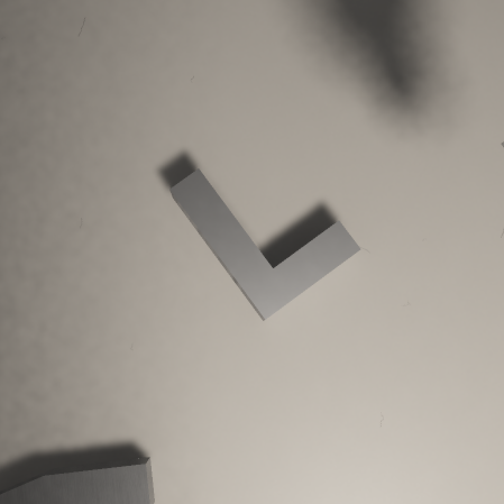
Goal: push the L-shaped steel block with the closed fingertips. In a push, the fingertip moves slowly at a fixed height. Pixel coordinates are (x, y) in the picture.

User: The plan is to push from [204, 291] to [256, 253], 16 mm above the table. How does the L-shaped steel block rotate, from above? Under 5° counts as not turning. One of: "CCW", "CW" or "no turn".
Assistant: no turn
